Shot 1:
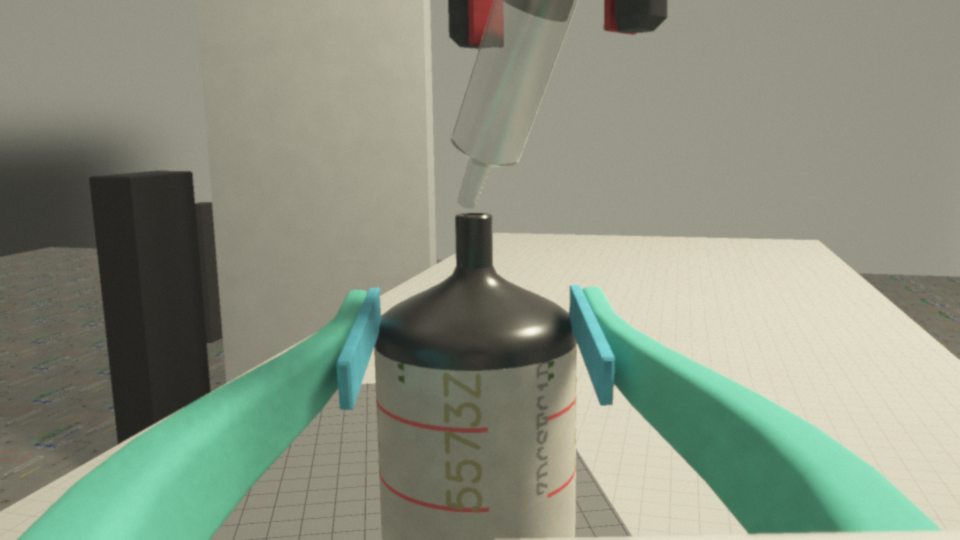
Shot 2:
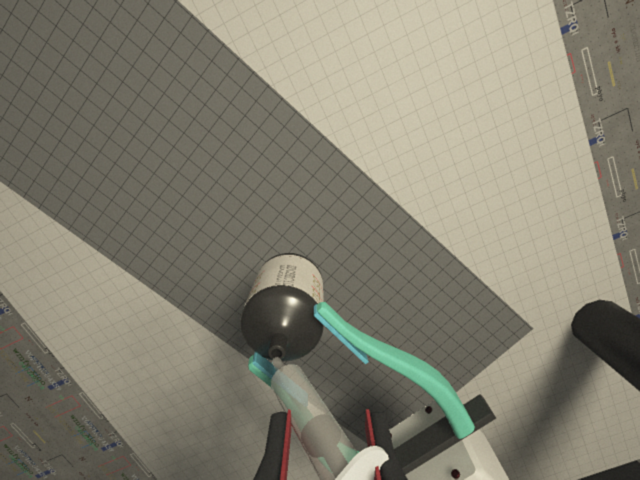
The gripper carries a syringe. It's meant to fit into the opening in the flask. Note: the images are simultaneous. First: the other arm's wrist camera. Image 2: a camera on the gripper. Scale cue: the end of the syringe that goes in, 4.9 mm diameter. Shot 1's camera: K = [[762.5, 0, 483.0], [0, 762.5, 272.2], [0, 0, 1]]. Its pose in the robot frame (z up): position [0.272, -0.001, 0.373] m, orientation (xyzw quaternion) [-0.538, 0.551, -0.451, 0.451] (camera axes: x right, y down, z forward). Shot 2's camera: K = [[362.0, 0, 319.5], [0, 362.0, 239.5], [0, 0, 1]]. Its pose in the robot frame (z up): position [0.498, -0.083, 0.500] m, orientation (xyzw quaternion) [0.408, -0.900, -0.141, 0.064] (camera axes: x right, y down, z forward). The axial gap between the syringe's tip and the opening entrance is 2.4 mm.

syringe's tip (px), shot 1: (466,203)
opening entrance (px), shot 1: (473,214)
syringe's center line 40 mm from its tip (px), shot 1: (529,18)
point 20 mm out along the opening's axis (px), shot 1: (472,118)
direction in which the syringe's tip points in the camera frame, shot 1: [-0.31, 0.81, 0.50]
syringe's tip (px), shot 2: (276,360)
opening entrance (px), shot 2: (276,353)
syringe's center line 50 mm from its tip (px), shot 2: (327,446)
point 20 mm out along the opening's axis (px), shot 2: (271,382)
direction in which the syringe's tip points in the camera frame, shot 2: [-0.46, -0.32, 0.83]
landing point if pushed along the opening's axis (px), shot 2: (276,357)
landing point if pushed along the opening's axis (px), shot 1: (466,215)
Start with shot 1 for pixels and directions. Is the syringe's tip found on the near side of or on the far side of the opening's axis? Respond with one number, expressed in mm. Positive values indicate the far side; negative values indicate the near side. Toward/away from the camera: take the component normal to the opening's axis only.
-1.6
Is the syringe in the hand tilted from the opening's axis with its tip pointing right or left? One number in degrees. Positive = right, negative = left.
-18.1
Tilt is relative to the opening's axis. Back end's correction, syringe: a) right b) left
b
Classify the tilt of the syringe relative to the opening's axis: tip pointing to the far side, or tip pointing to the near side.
far side
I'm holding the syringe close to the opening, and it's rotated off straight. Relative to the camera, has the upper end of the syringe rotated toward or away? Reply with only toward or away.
toward
